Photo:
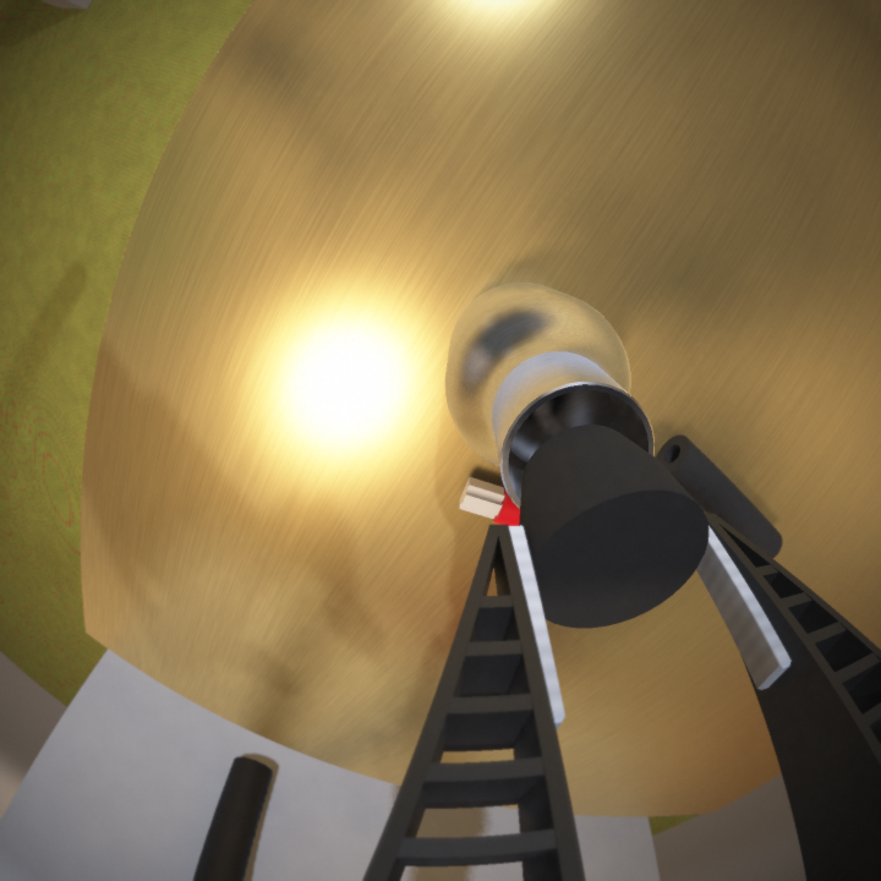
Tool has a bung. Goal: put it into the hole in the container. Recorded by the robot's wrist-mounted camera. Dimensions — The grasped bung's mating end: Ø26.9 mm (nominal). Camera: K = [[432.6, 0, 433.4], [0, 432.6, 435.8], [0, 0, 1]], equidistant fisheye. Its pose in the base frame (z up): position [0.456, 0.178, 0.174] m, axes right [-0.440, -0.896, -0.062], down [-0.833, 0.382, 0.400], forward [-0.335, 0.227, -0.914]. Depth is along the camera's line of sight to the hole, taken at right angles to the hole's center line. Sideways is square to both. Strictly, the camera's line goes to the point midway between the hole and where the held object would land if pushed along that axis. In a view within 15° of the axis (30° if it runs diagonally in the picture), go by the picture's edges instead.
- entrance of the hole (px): (581, 461)
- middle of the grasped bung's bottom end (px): (580, 477)
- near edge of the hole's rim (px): (549, 400)
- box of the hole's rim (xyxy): [508, 390, 648, 522]
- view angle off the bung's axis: 40°
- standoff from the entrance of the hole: 1.6 mm
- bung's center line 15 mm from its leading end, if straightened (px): (602, 525)
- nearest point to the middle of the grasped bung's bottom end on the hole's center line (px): (583, 465)
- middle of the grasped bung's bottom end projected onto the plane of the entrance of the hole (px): (578, 473)
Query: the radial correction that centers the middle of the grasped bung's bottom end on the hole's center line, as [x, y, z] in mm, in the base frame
[2.3, -1.2, 0.0]
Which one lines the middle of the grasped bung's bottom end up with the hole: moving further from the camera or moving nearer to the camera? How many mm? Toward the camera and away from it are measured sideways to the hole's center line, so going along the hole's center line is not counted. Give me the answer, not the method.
nearer, 2.2 mm
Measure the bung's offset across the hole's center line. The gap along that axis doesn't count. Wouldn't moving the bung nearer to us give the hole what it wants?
Yes
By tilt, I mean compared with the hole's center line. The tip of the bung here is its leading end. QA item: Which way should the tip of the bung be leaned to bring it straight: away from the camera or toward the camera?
The tip should be leaned 7° away from the camera.
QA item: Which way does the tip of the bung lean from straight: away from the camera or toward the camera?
The tip leans 7° toward the camera.
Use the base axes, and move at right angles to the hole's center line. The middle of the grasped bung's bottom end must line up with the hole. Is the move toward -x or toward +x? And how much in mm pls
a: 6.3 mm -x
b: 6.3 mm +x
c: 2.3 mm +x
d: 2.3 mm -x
c
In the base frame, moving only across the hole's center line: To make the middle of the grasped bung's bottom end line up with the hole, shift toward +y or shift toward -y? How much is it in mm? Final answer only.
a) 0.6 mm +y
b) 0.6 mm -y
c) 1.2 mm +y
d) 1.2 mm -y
d
